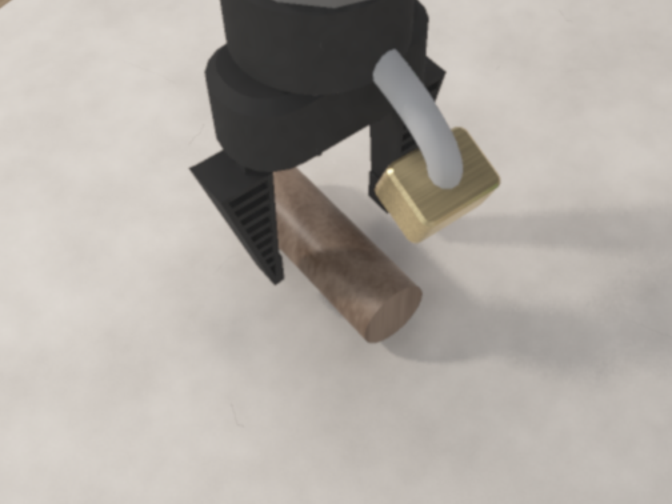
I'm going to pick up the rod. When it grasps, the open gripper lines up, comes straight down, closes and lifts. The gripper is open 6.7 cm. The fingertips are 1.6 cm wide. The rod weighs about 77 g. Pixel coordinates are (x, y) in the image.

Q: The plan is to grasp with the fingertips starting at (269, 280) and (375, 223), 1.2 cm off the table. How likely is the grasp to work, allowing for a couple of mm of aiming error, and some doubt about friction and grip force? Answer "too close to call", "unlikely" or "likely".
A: likely
